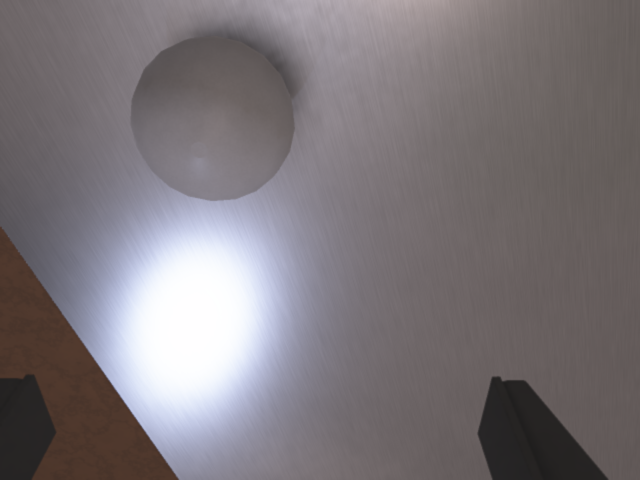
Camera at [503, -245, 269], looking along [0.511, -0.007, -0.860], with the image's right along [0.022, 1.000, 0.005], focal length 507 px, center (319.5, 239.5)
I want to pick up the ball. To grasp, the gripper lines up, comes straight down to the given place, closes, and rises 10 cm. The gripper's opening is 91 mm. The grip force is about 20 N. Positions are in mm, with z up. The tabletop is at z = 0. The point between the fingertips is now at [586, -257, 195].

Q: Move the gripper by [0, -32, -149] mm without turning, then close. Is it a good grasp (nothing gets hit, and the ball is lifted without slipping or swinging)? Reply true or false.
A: true

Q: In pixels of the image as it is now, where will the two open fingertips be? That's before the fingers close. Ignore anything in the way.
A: [126, 149] and [323, 151]

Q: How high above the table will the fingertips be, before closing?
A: 46 mm

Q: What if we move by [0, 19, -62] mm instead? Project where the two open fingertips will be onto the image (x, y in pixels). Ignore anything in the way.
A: [199, 246] and [490, 248]

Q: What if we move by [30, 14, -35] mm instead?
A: [178, 381] and [484, 382]
